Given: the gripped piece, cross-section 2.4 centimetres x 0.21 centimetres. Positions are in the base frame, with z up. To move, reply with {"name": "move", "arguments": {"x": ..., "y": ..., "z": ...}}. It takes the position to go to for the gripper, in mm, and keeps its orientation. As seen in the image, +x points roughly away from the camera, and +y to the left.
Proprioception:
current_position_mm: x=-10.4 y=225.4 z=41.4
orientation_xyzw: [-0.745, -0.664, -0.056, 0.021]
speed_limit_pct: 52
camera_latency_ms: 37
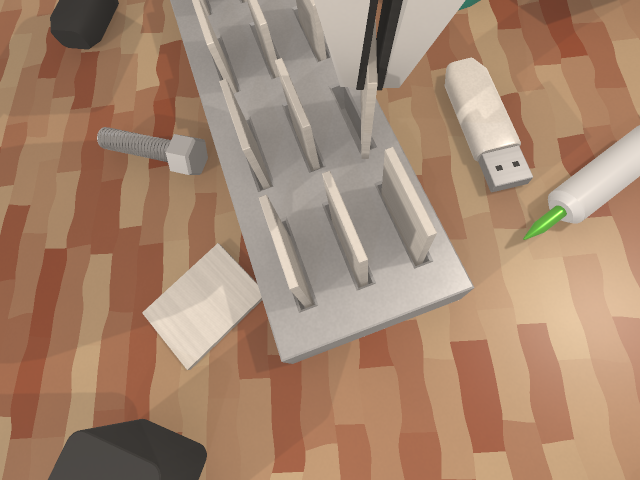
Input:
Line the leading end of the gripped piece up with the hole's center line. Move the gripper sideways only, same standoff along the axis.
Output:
{"name": "move", "arguments": {"x": -5.5, "y": 228.7, "z": 41.4}}
